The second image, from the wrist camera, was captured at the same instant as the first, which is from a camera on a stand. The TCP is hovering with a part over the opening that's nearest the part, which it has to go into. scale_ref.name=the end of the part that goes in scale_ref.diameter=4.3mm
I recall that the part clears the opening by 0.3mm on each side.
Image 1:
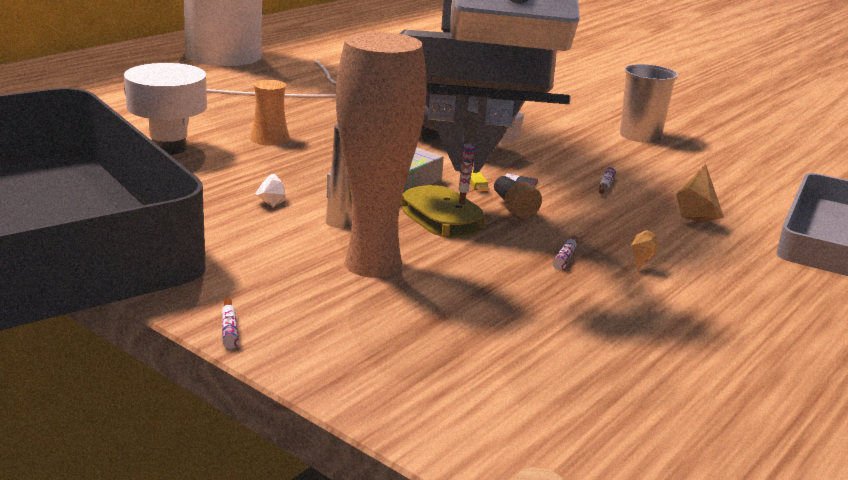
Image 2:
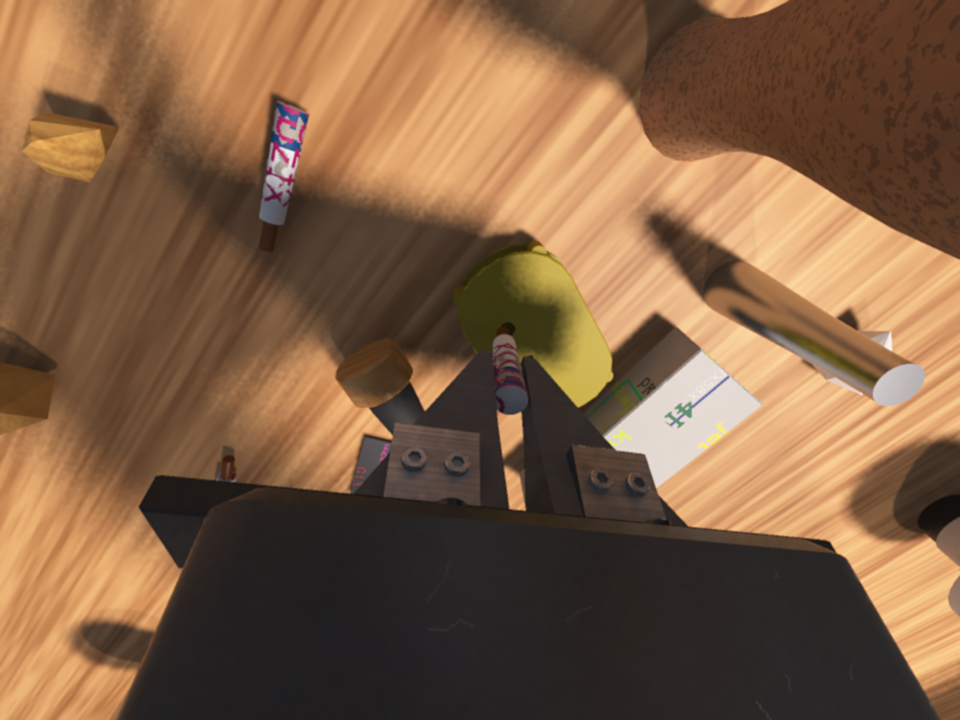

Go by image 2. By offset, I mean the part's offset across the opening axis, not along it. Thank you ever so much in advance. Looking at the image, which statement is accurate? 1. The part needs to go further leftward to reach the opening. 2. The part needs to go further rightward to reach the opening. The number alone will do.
2
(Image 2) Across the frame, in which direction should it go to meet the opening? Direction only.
right
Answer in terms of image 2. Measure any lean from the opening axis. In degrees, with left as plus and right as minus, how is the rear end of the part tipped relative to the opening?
+2°
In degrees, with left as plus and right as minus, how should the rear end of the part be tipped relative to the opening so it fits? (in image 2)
-2°
